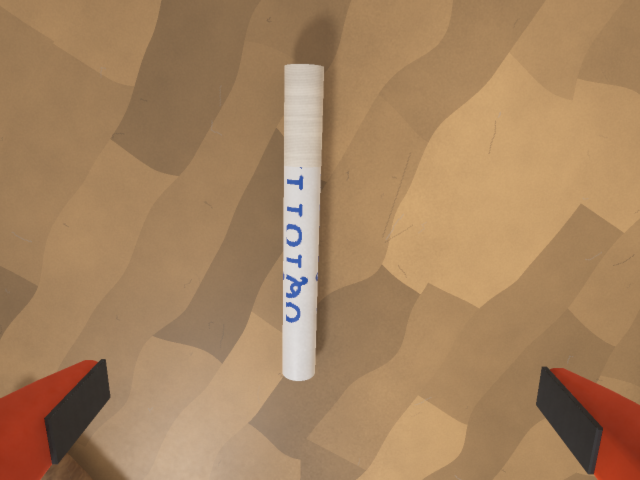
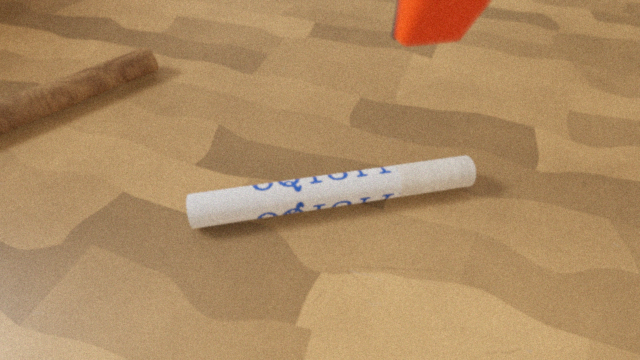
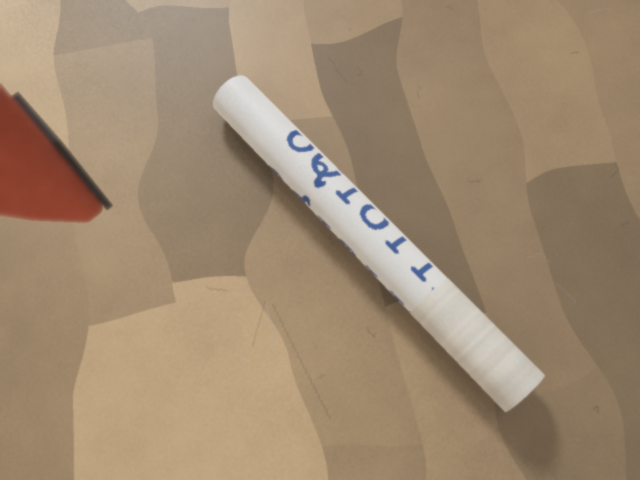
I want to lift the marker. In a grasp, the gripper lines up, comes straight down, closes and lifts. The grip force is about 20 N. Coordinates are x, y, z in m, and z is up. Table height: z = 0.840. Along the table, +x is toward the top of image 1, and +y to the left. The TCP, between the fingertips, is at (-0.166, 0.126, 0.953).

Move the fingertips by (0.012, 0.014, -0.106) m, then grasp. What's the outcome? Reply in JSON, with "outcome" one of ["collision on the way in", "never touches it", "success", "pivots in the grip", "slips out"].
{"outcome": "success"}
